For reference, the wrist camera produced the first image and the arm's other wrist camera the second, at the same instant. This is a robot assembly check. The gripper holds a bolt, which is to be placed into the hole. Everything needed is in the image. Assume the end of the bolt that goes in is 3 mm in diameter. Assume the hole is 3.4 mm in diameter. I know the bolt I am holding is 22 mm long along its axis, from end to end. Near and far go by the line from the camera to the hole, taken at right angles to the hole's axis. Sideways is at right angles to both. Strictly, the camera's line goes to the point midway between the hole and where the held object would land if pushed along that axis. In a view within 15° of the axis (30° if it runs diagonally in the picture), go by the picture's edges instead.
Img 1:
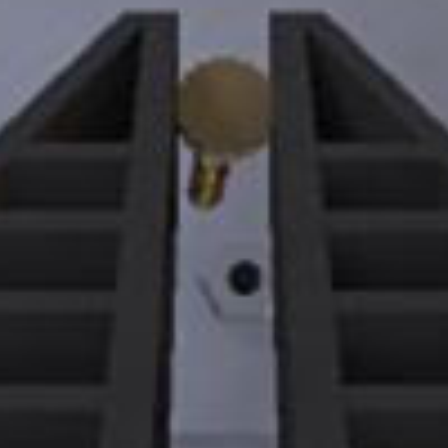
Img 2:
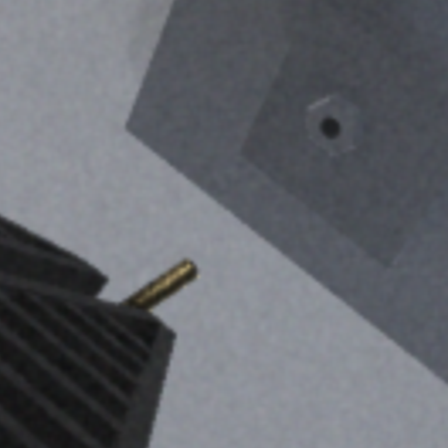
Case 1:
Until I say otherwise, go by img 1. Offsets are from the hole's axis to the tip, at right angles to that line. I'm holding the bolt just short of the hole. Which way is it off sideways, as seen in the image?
Left.
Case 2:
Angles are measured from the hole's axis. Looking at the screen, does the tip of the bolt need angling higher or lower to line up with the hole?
Higher
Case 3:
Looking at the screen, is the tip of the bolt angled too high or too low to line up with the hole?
Too low
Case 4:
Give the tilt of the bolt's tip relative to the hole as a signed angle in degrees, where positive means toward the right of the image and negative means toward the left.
-4°
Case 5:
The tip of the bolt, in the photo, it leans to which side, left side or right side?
left
